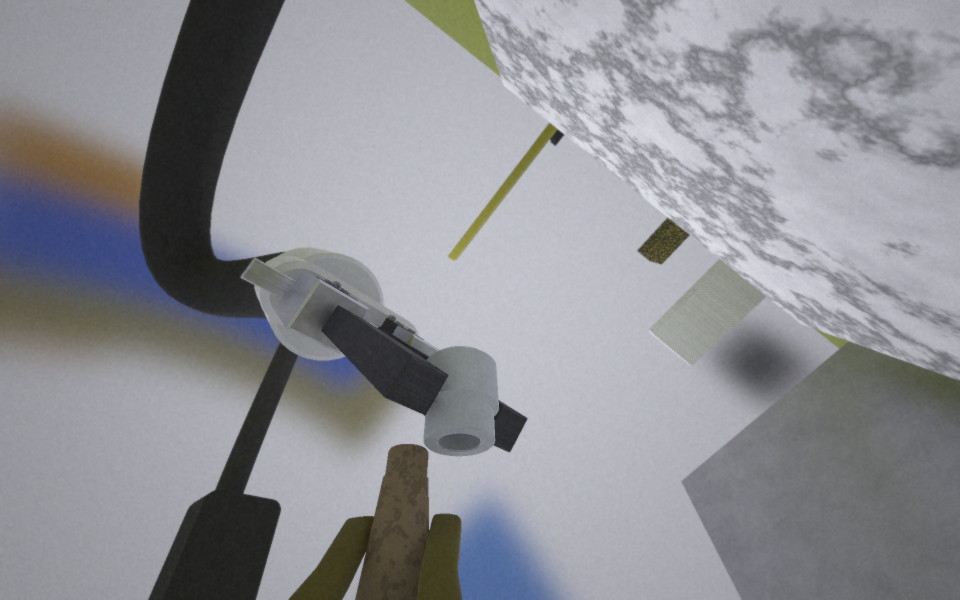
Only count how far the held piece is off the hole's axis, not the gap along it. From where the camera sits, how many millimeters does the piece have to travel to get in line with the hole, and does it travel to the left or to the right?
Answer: 13.0 mm, to the right
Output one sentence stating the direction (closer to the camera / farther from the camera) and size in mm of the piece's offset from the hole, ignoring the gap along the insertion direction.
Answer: The piece is 5.7 mm farther from the camera.
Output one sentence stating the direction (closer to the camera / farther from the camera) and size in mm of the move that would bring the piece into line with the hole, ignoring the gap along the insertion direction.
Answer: Move it 5.7 mm closer to the camera.
